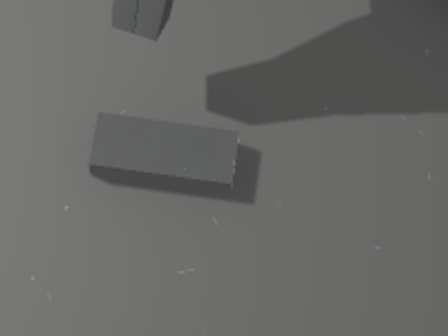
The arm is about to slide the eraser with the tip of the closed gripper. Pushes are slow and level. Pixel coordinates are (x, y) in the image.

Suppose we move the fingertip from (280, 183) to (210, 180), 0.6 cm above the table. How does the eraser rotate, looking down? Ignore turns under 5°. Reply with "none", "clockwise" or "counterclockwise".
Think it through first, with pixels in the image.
In the image, it goes mostly left.
The center of mass is at (164, 153).
The push's line passes below the center of mass.
Pushing left, below the center of mass, turns it clockwise.
Answer: clockwise
